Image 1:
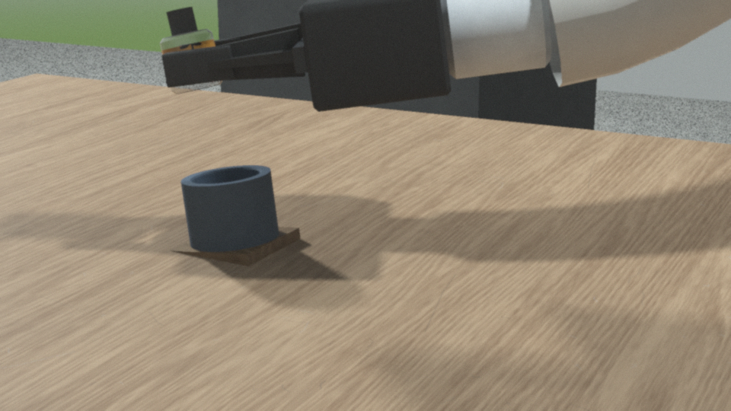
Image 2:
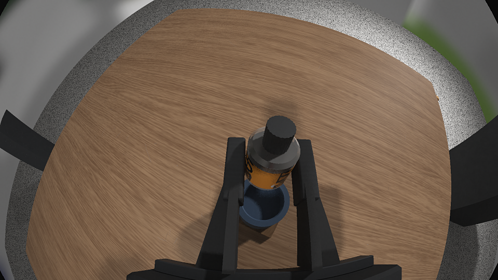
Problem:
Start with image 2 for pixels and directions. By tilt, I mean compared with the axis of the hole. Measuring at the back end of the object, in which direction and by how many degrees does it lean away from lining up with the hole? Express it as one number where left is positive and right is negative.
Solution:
-5.0°
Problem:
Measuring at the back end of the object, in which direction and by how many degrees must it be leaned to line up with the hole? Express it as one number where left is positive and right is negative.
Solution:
+5.0°
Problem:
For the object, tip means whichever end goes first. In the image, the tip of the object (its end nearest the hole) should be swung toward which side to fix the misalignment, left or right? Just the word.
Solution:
right
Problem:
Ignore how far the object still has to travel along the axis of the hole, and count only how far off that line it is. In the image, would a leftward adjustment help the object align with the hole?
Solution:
No
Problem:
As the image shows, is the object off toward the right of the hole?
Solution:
No
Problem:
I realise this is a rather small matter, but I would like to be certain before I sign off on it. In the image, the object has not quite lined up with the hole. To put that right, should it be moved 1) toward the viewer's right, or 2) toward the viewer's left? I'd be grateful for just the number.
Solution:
1
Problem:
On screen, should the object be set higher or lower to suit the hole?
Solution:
lower
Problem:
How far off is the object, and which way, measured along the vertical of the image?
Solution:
7.2 mm toward the top
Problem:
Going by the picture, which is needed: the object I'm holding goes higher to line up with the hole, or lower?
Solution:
lower
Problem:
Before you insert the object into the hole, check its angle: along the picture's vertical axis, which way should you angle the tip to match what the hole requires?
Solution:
Up
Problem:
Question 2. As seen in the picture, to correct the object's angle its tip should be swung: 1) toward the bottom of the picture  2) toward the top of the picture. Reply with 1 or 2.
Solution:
2
